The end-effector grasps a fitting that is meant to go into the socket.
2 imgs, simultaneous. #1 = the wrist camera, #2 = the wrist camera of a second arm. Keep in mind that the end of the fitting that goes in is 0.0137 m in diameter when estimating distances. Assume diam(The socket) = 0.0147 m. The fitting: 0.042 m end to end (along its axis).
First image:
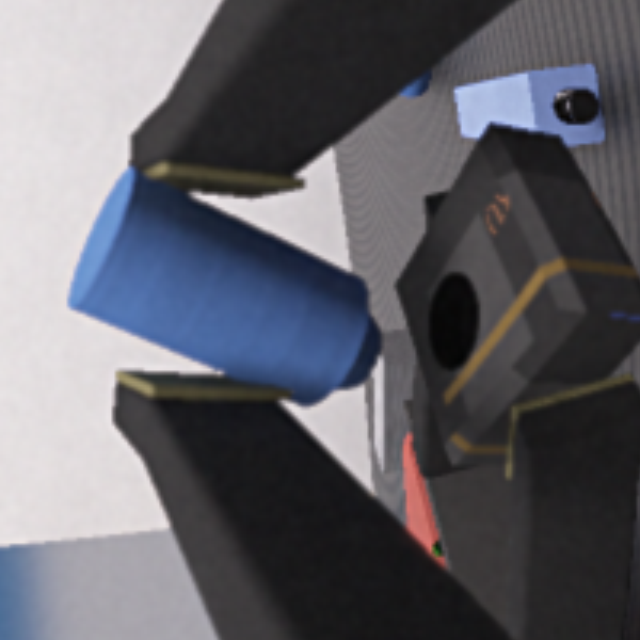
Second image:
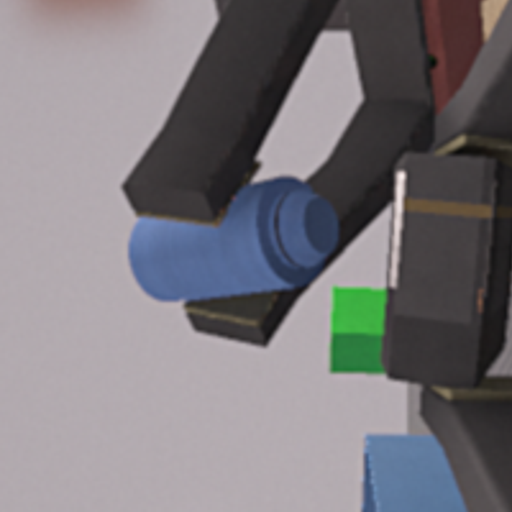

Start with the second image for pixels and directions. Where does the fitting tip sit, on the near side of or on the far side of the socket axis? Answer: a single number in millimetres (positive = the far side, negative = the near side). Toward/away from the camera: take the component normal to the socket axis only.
-5
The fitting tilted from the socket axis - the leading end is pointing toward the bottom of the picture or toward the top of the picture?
up
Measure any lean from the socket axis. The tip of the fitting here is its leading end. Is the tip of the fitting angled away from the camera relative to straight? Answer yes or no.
no
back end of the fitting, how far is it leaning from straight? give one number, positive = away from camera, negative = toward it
+15°
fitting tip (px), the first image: [361, 356]
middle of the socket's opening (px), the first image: [453, 321]
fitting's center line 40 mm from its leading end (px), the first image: [111, 242]
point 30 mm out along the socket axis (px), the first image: [268, 308]
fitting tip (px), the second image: [321, 225]
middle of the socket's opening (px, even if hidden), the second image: [407, 253]
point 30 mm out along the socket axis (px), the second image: [254, 238]
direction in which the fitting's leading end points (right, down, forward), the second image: [0.82, -0.08, -0.56]
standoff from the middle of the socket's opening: 15 mm
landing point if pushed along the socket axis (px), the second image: [402, 232]
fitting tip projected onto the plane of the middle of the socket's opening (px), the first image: [446, 360]
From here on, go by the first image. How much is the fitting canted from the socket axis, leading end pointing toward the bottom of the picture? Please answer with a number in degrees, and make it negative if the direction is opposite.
19
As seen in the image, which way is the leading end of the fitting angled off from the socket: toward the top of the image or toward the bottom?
bottom
